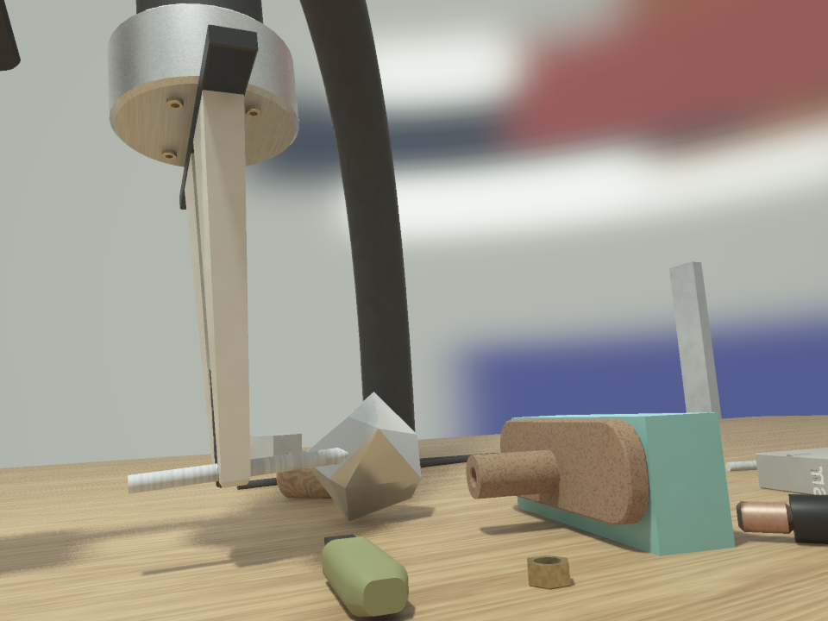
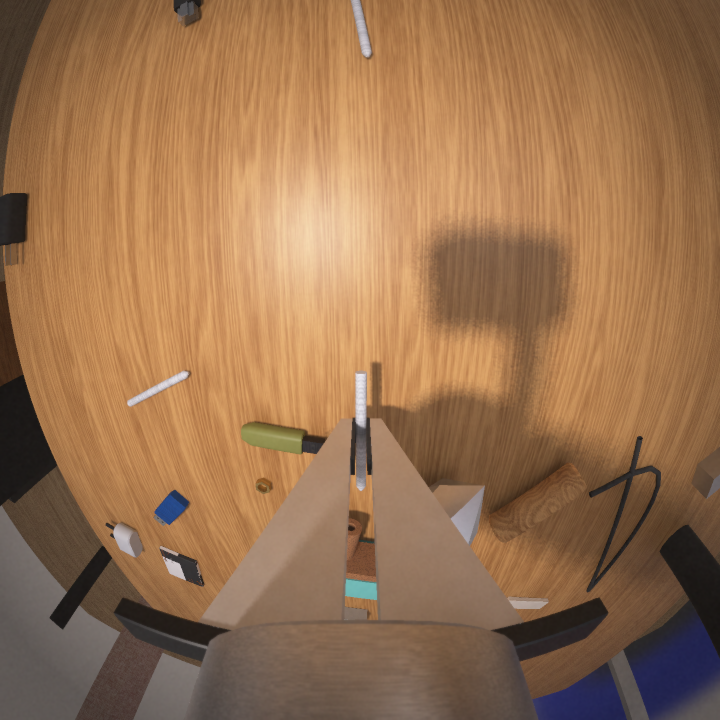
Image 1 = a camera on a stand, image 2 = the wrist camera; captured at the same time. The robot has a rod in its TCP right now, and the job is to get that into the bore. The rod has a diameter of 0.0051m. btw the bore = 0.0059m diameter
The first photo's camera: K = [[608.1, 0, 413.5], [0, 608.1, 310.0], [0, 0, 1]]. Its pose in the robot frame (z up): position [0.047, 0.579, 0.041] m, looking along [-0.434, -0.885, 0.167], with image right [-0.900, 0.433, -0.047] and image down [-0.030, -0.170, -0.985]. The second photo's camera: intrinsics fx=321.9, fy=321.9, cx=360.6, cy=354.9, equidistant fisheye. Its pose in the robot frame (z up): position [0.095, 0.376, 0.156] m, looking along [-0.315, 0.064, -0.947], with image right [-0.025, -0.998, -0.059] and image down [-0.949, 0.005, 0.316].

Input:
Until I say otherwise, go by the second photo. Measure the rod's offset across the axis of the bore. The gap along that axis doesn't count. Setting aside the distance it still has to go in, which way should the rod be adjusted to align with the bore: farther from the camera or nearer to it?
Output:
Farther

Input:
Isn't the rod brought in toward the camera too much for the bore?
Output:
Yes

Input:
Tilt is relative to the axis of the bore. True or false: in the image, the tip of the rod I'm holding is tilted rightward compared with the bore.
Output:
True

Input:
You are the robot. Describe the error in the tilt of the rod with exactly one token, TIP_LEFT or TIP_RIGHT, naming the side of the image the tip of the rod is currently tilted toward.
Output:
TIP_RIGHT

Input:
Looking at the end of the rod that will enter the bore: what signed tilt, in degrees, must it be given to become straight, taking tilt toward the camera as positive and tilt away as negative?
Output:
-2°

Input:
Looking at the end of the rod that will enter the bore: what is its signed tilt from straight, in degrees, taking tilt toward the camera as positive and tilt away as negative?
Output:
2°
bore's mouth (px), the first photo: [473, 476]
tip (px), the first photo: [347, 454]
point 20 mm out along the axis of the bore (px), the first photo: [416, 481]
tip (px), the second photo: [361, 489]
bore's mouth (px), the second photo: [350, 526]
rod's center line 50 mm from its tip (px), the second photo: [361, 403]
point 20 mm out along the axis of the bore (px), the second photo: [356, 505]
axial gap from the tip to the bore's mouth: 43 mm
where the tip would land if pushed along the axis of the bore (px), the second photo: [348, 538]
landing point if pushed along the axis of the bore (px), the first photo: [471, 446]

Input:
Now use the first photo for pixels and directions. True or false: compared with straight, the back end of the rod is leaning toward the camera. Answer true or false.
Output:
true

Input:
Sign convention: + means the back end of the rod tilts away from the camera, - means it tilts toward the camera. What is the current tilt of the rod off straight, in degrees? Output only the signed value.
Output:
-10
